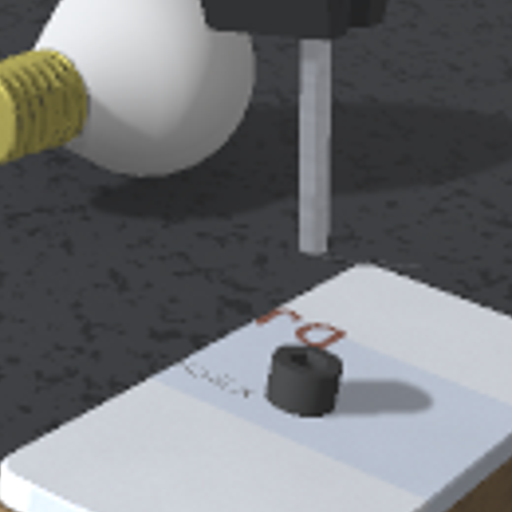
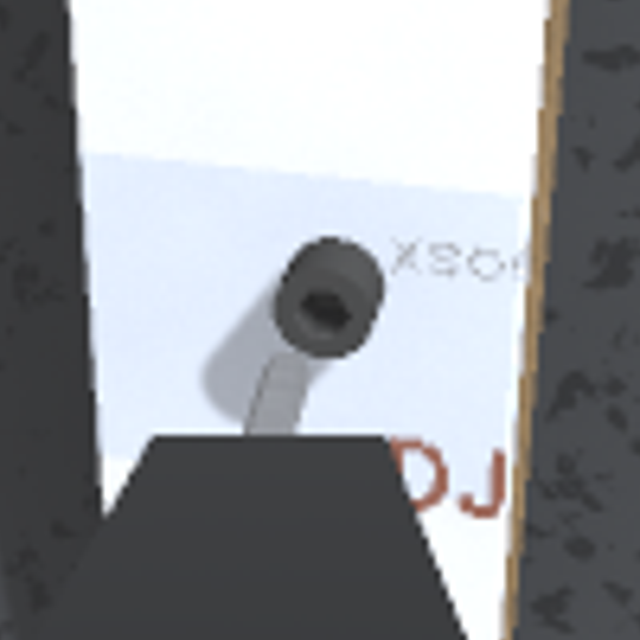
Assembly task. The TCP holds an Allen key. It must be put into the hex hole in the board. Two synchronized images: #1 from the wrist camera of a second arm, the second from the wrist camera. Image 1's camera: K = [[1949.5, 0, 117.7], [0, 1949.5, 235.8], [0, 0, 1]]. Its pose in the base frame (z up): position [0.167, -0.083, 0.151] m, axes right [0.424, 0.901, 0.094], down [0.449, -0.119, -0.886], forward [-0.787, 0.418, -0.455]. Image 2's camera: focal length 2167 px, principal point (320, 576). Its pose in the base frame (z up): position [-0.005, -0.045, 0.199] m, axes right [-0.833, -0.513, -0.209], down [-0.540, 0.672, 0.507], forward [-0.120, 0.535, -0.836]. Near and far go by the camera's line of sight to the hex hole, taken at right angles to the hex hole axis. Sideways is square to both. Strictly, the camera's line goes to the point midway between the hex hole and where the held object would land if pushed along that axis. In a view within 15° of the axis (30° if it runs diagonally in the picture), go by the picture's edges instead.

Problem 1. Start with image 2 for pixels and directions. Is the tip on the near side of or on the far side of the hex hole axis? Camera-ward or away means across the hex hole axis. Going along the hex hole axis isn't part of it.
Near side
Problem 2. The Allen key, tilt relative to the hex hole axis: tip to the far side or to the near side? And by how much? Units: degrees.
Far side, 11 degrees
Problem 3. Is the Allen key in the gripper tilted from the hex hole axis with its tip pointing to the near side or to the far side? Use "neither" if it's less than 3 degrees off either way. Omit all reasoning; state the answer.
Far side
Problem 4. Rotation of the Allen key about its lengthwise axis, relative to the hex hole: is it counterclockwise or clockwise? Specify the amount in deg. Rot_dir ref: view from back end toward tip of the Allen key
Can't tell exactly from this view: probably between 28 degrees clockwise and 10 degrees counterclockwise. A closer look or another angle would help.
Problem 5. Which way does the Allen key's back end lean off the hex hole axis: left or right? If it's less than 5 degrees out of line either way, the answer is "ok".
ok
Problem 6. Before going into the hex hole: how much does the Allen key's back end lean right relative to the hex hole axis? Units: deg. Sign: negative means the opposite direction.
3
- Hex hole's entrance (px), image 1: (308, 359)
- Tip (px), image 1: (312, 248)
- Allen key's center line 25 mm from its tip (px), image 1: (315, 63)
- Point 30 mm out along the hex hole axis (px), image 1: (353, 146)
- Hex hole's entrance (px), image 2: (322, 314)
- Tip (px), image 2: (287, 371)
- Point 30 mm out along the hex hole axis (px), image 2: (244, 500)
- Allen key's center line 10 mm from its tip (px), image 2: (273, 419)
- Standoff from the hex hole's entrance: 16.9 mm
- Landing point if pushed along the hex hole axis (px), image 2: (329, 274)
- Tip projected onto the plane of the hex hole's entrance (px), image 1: (288, 367)
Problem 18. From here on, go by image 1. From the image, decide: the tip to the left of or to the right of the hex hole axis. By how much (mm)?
Left, 2.3 mm
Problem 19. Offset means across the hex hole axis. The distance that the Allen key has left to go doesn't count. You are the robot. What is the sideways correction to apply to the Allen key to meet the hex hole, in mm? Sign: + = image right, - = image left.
+2.3 mm
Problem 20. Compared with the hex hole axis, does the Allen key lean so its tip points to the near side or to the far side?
Far side
